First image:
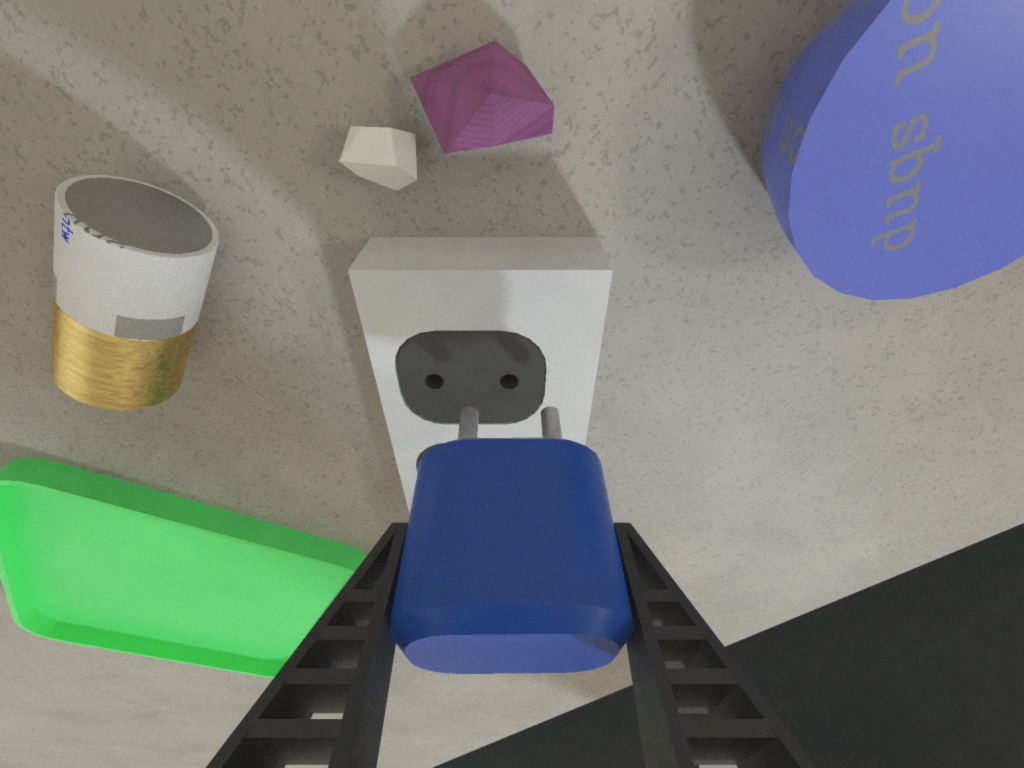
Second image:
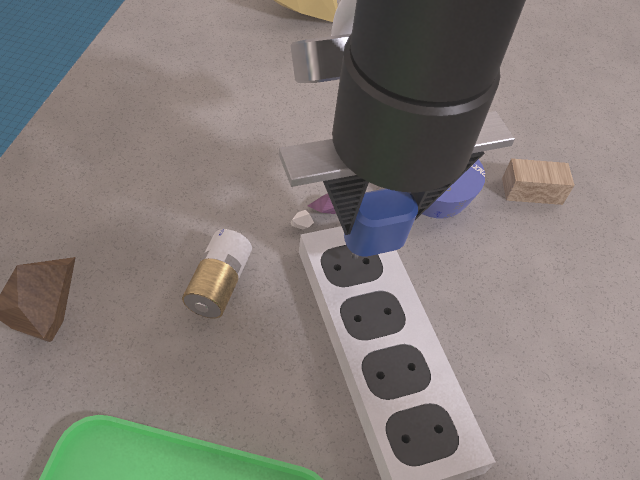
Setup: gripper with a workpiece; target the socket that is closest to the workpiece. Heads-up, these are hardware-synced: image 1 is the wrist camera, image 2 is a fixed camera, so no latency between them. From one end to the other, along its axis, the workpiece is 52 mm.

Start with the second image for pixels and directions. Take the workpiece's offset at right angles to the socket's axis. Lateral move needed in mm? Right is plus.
-8.9 mm

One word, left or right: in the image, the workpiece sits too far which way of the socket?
right

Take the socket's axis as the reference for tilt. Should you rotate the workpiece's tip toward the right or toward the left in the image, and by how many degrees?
Toward the right, 2°

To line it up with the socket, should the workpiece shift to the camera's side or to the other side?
the camera's side

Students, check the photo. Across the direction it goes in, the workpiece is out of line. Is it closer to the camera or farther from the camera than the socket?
Farther

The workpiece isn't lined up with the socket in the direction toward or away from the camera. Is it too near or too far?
Too far

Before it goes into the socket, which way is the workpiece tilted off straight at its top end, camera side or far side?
Camera side
